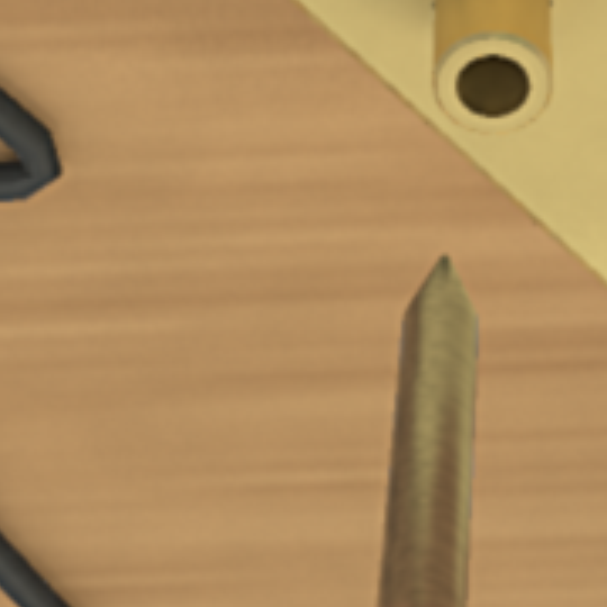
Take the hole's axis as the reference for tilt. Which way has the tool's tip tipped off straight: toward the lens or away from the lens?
Away from the lens, by 4°.

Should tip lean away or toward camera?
toward

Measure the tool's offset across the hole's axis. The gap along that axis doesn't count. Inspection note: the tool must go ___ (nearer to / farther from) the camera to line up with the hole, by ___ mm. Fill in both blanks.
Nearer to, 0.9 mm

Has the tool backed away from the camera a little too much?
Yes

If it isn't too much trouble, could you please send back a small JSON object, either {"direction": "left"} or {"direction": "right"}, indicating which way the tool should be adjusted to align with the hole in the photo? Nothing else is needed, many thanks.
{"direction": "right"}

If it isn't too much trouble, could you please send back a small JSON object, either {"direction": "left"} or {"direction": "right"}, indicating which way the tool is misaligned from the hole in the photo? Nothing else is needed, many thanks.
{"direction": "left"}
